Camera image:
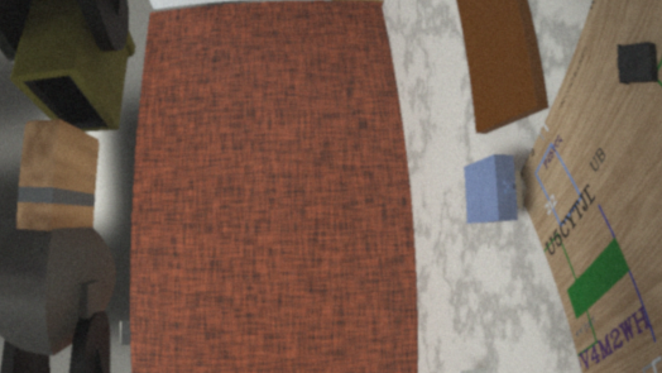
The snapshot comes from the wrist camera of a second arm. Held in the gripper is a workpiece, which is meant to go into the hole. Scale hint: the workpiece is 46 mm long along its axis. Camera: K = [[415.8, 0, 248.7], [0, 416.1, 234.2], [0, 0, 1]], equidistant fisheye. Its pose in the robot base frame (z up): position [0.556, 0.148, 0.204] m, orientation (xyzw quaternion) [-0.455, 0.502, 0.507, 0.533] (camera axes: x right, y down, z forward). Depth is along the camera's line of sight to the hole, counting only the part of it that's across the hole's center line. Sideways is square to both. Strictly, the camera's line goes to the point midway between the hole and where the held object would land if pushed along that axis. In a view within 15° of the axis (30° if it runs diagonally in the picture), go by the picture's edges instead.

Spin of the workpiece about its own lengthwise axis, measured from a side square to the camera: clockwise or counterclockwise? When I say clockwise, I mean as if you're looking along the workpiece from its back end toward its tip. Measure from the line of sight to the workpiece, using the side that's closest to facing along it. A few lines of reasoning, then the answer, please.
Across its tip, its midline runs from [51, 130] to [81, 130]
Square to the camera, that would run from [49, 129] to [82, 131]
So it's rolled about 27° counterclockwise
Final answer: Counterclockwise
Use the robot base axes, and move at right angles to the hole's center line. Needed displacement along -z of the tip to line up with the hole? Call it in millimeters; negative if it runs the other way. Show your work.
Move right ≈ -0.1 mm, along [-0.06, 0.53, -0.85]
Move farther from the camera ≈ -4.6 mm, along [-0.07, 0.85, 0.53]
z: -0.1 × -0.85 + -4.6 × 0.53 = -2.4 mm
Final answer: 2.4
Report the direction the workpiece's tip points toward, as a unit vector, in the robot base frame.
[0.99, -0.10, -0.09]
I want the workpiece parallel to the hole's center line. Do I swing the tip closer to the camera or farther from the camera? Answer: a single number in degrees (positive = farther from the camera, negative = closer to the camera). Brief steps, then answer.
If it were straight, the workpiece would be seen about 68° from end-on
It's seen about 79° from end-on
Its back end leans 79 - 68 = 11° farther from the camera, so its tip points closer to the camera
Final answer: 11
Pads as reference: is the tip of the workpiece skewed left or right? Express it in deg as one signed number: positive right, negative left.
-1
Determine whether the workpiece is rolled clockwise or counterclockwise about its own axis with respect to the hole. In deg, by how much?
0 degrees
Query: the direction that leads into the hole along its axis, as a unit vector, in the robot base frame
[1.00, 0.09, -0.01]
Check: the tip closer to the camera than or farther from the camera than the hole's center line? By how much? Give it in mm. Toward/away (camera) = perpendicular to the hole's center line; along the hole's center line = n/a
Farther, 4.6 mm
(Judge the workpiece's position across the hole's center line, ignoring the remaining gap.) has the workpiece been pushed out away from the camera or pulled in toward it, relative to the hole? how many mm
pushed out away from the camera, 4.6 mm
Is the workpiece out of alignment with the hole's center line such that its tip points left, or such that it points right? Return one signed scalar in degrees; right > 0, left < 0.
-2
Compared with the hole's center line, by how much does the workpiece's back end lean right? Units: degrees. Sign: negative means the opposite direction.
2
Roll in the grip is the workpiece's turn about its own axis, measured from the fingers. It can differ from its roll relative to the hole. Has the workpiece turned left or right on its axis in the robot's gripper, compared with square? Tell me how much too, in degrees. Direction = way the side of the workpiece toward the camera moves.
0 degrees
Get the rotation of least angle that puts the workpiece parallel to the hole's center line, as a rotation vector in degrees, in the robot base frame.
[1, -4, 11]
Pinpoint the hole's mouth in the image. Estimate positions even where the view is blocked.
[69, 105]
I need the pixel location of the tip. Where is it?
[65, 130]
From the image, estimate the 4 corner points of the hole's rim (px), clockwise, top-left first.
[29, 83], [66, 78], [103, 125], [71, 127]
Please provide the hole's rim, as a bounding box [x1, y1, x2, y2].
[29, 78, 103, 127]
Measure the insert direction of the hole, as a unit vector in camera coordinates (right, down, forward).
[0.00, -0.99, 0.16]
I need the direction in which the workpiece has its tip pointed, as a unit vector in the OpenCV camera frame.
[0.06, -1.00, -0.03]
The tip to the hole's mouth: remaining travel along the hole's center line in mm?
3.8 mm
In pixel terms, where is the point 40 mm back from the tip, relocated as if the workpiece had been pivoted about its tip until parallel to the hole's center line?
[51, 319]
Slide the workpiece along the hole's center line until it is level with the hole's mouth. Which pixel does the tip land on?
[68, 114]
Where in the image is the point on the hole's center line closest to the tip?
[66, 122]
